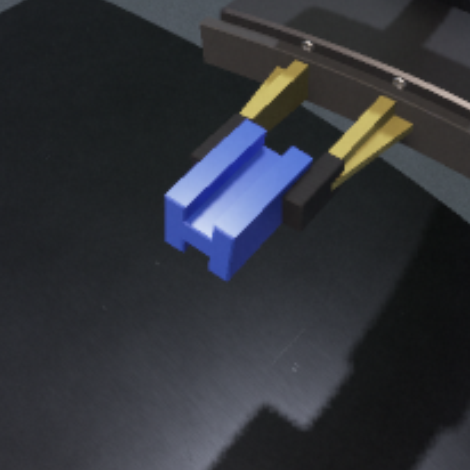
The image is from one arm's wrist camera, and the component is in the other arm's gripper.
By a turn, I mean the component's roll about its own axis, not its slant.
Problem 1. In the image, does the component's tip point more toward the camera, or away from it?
toward
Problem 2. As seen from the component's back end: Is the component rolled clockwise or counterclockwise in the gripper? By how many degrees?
9.9 deg counterclockwise
